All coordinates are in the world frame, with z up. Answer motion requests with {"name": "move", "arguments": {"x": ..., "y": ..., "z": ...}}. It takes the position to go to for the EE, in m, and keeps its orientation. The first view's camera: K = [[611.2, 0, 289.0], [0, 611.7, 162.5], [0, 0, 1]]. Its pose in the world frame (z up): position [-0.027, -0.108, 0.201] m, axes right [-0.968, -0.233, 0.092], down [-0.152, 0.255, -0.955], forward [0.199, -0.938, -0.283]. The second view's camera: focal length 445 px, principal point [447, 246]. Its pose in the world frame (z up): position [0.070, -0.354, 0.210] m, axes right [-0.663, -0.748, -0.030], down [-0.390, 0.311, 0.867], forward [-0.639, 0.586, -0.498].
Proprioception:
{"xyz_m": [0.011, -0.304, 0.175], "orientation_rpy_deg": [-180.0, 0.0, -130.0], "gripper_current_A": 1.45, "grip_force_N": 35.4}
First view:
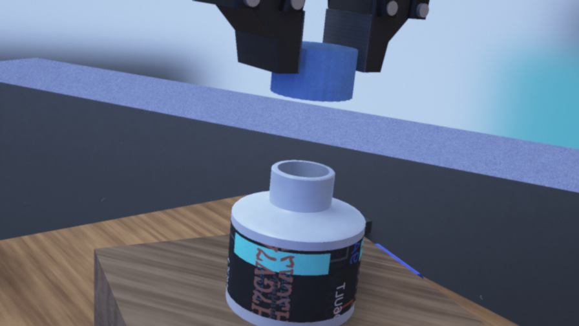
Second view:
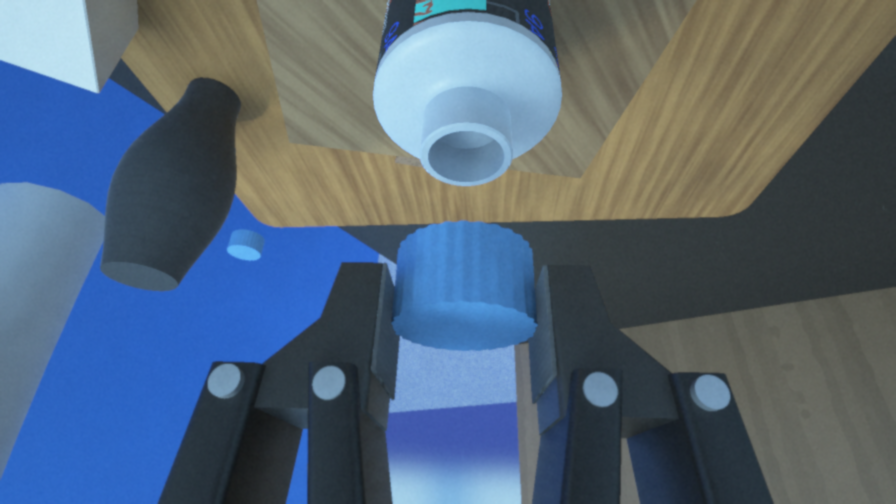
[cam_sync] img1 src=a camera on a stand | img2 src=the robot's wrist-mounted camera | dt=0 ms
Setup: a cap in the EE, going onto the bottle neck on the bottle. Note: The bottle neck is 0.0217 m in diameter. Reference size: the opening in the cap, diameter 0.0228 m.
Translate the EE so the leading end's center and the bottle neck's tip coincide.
{"name": "move", "arguments": {"x": 0.011, "y": -0.304, "z": 0.149}}
